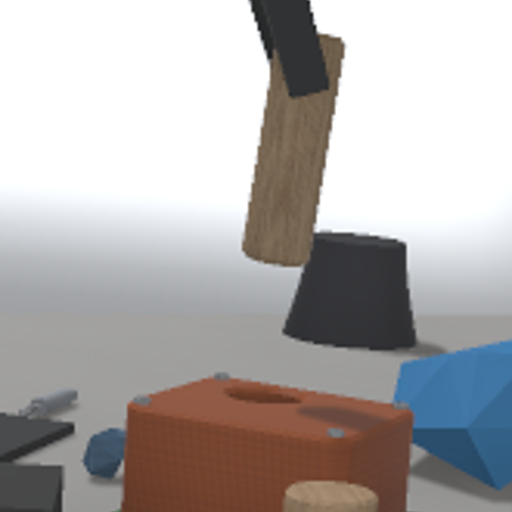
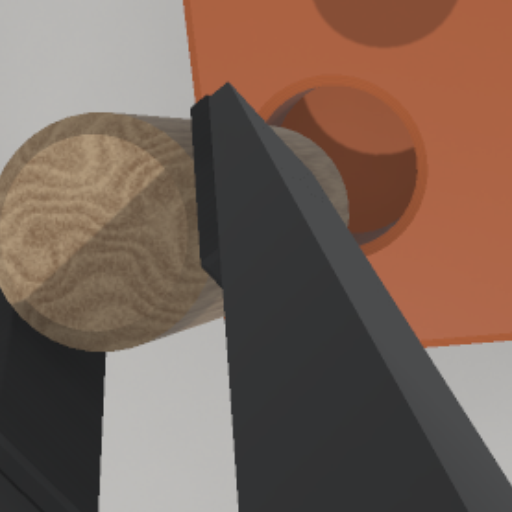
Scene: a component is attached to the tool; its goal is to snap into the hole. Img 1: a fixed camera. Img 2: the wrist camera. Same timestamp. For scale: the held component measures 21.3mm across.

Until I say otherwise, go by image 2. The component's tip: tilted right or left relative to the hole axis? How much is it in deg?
Right, 2°
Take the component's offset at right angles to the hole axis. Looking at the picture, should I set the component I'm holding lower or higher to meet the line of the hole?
higher
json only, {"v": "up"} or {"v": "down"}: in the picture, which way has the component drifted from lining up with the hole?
{"v": "down"}
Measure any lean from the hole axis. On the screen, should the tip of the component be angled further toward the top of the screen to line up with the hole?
Yes
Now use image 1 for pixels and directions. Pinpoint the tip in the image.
(274, 261)
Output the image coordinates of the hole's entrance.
(265, 394)
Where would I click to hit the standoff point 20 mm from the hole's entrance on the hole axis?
(270, 333)
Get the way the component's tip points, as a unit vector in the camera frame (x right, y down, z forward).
[-0.21, 0.96, 0.21]
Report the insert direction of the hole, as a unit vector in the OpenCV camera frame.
[-0.12, 0.97, 0.22]
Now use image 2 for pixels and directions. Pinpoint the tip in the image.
(266, 211)
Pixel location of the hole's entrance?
(332, 168)
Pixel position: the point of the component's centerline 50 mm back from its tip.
(160, 224)
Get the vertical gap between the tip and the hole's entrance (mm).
42.6 mm
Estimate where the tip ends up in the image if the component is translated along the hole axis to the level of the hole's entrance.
(316, 179)
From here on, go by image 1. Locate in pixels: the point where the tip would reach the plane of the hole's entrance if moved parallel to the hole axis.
(264, 393)
